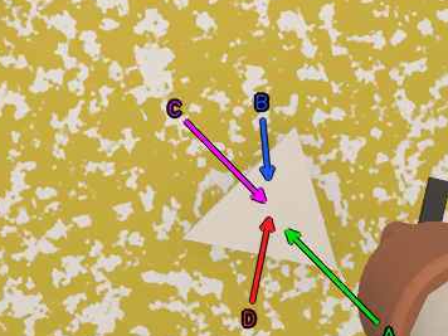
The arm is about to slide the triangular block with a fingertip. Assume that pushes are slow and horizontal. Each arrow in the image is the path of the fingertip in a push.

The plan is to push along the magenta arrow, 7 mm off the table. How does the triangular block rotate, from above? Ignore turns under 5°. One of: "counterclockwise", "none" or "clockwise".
none
